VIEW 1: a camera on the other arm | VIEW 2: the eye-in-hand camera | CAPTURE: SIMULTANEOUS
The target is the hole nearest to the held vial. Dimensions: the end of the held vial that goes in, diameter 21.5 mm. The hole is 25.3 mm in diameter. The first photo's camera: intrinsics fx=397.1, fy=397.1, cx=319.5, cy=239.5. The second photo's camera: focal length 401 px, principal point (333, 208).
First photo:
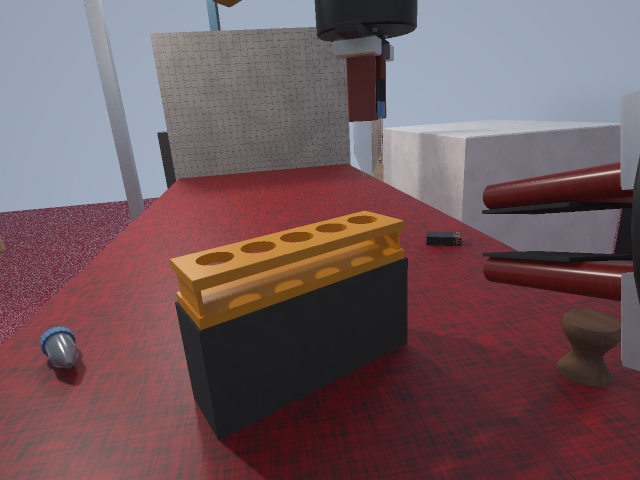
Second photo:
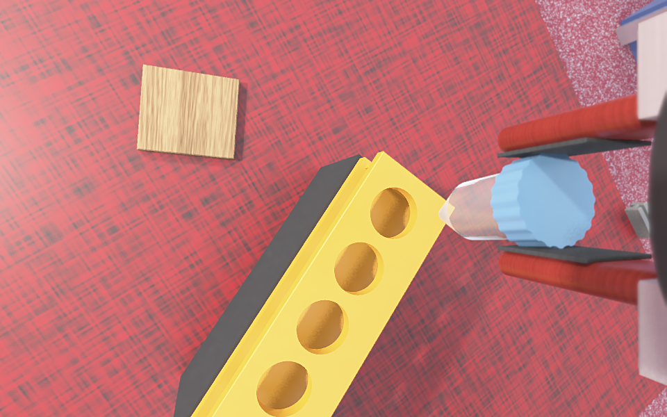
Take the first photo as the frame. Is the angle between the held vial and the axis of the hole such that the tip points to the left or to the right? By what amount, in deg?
left, 1.2°
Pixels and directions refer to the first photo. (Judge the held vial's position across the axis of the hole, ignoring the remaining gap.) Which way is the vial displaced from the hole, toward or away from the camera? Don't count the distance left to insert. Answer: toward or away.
toward
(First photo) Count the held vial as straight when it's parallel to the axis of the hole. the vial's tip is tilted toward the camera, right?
yes
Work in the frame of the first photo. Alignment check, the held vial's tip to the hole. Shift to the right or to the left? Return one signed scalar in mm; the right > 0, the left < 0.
-5.4
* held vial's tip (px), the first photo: (367, 177)
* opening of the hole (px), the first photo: (362, 219)
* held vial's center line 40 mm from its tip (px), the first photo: (367, 125)
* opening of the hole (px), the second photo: (394, 213)
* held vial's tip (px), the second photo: (444, 214)
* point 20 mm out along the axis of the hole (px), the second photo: (413, 213)
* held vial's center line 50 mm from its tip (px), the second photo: (539, 201)
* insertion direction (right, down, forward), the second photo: [-0.29, -0.01, 0.96]
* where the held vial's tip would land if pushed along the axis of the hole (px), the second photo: (404, 212)
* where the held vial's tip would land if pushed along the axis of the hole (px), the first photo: (368, 219)
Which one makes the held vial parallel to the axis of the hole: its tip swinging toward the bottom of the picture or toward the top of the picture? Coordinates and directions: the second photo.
up
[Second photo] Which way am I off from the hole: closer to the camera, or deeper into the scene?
Deeper into the scene.
